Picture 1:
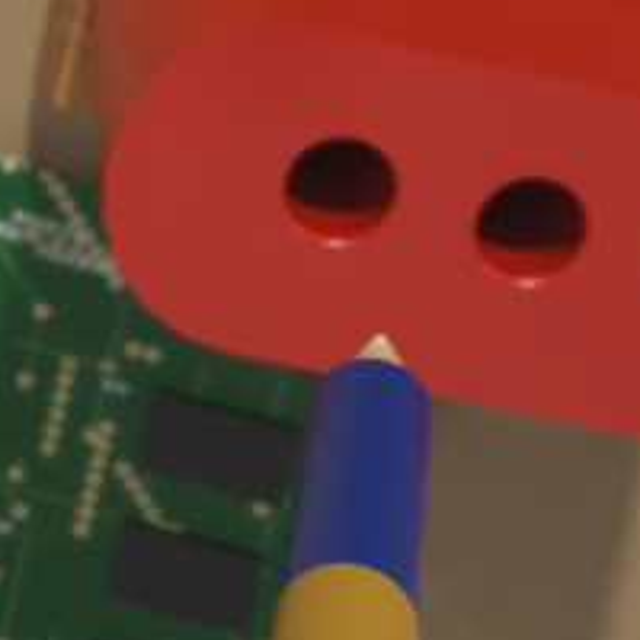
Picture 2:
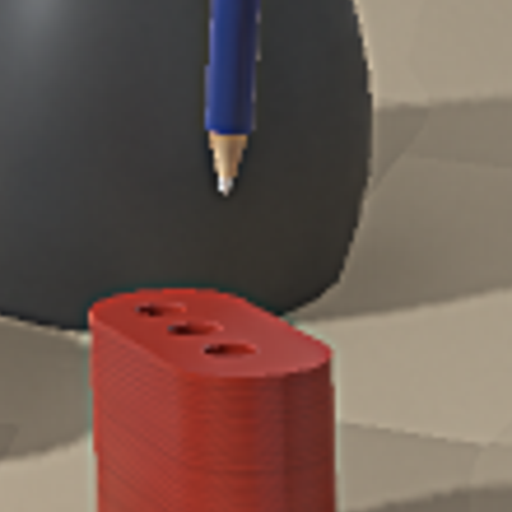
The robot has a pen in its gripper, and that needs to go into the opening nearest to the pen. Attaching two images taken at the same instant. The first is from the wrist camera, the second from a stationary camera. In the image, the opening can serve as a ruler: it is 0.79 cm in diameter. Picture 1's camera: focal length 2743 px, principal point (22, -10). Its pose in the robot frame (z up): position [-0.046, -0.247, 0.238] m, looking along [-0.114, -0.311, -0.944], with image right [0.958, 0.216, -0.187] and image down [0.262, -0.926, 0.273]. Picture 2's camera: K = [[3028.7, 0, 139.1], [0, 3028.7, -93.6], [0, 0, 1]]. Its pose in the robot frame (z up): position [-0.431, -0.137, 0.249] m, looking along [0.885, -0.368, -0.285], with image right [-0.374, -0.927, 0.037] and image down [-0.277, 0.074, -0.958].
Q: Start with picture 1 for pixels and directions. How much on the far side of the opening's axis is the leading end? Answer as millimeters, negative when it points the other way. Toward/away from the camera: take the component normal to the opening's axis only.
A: 0.0
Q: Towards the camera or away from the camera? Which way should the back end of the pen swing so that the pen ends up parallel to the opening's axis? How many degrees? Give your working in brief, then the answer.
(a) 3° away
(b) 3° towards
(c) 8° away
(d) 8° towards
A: If it were straight, the pen would be seen about 27° from end-on
It's seen about 24° from end-on
Its back end leans 27 - 24 = 3° towards the camera, so its leading end points away from the camera
Answer: a
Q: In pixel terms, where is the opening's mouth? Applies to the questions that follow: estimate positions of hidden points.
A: (340, 191)
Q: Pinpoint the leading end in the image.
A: (380, 341)
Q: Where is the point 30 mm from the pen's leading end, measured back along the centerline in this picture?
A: (352, 574)
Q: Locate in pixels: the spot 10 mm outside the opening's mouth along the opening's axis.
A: (355, 248)
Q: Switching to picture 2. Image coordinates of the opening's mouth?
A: (230, 349)
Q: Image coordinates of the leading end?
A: (225, 193)
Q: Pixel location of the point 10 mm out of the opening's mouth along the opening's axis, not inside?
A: (228, 285)
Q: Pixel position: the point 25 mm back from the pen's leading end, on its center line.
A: (234, 37)
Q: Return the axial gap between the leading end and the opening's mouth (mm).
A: 24.4 mm
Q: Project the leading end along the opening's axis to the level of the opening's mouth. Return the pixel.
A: (230, 349)
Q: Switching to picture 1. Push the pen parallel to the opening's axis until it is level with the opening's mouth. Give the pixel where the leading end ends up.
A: (340, 192)
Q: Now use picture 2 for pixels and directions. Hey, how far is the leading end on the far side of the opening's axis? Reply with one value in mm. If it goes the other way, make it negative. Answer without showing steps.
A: 0.0
